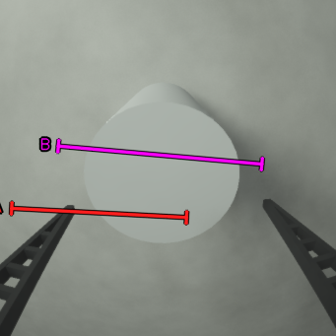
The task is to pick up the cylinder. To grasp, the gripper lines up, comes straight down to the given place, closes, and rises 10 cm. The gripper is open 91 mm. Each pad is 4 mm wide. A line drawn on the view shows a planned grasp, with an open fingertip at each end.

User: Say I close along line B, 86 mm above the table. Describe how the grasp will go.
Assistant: It's held firmly, and lifts cleanly.
